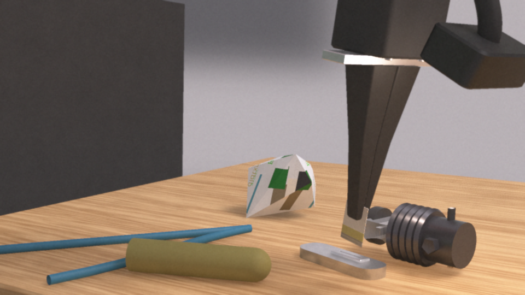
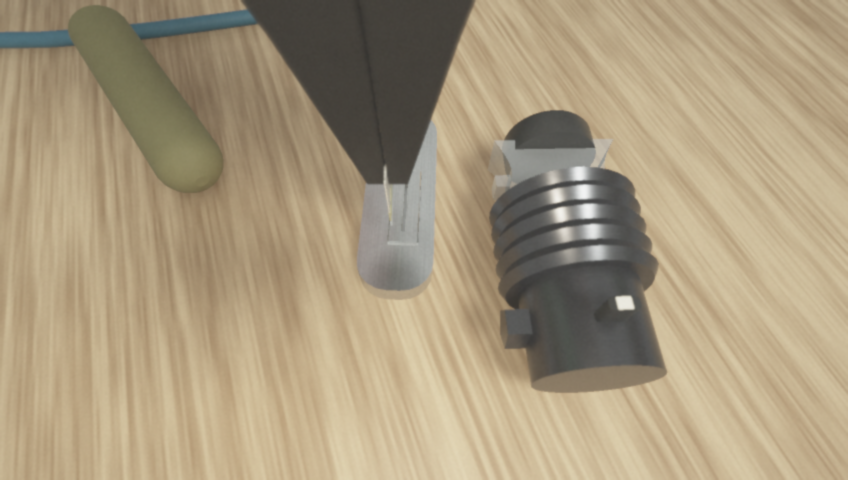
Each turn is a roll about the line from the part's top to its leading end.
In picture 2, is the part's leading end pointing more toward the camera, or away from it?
Away

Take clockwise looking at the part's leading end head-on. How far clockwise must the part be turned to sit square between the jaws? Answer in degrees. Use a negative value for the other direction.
0
